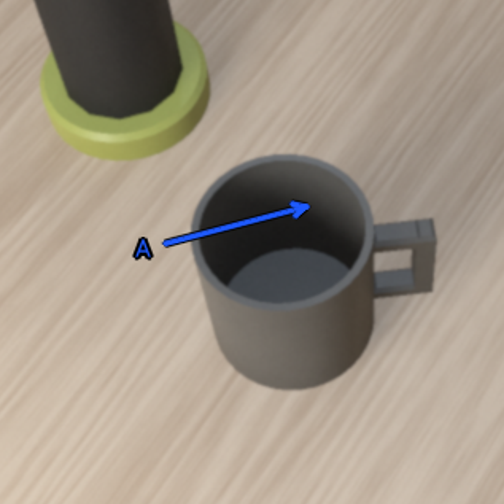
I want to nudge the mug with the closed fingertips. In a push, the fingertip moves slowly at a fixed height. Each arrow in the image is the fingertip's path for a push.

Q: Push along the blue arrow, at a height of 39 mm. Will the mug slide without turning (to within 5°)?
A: No.
